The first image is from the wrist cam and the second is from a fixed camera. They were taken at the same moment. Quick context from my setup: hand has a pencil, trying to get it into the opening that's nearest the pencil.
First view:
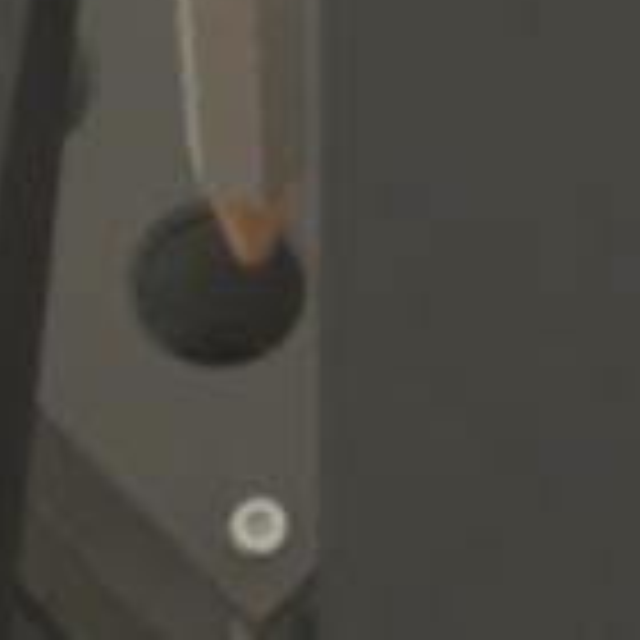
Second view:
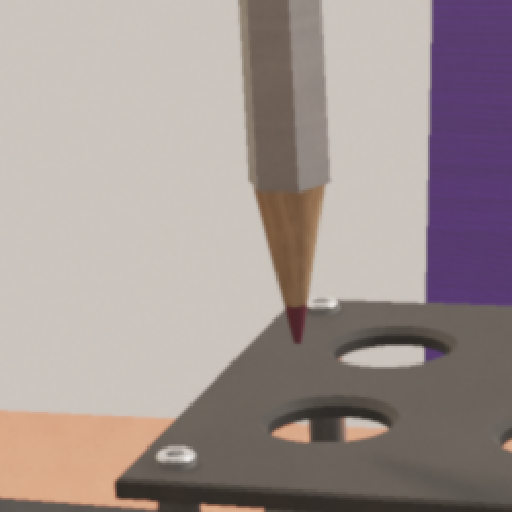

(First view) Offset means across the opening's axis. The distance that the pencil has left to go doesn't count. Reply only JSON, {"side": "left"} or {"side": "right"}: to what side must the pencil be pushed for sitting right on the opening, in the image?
{"side": "left"}
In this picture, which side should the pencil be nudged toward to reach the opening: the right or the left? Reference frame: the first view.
It should be nudged toward the left.
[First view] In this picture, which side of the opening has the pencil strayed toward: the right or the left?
It has strayed toward the right.
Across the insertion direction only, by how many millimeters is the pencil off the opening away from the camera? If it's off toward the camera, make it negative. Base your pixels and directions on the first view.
-5.3 mm
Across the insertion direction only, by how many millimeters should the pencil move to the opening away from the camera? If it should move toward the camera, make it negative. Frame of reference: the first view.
+5.3 mm
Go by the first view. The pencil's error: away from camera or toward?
Toward the camera.
